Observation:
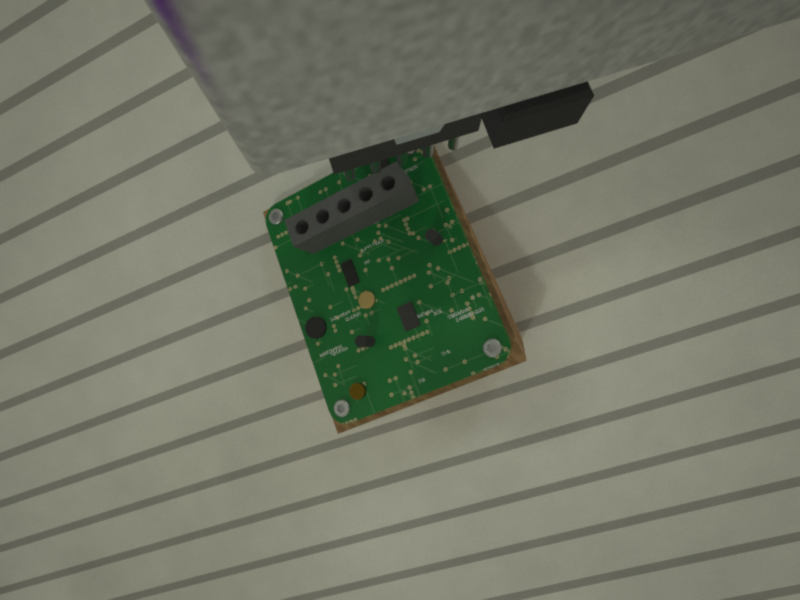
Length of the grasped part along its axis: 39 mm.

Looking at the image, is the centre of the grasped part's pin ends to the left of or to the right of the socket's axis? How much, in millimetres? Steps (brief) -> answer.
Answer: Leading end at [401, 161], socket at [343, 205]
Gap along the axis ≈ 5.8 mm
Pushed straight in, it lands at [407, 167]
Its miss has a component of 64.6 px to the right
Scale that way ≈ 3.01 px/mm
Offset = 64.6 / 3.01 = 21.5 mm
So: 21.5 mm right
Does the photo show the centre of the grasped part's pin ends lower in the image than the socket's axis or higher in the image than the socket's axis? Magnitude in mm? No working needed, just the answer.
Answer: 9.9 mm higher
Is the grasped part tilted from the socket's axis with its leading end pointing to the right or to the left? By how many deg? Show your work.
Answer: Leading end at [401, 161]
10 mm back along its center line: [401, 143]
If it were straight, that would be at [390, 148]
The difference has a component of 10.4 px to the right
At about 3.45 px/mm, that's 10.4 / 3.45 = 3.0 mm
Its back end leans asin(3.0 / 10) = 17° that way, so its leading end points to the left
So: 17 degrees left
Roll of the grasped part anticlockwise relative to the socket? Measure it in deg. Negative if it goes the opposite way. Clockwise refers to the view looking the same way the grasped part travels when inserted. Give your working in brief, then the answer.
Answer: Across its leading end, its midline runs from [345, 178] to [457, 144]
Matched to the socket, that would run from [346, 180] to [456, 142]
So it's rolled about 2° clockwise
So: -2
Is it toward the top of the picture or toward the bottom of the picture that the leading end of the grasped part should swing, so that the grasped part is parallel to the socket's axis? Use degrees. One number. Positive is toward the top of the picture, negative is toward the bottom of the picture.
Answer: +7
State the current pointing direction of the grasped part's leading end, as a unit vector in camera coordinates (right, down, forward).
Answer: [-0.01, 0.21, 0.98]
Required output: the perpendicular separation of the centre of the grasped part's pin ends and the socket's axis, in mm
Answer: 23.6
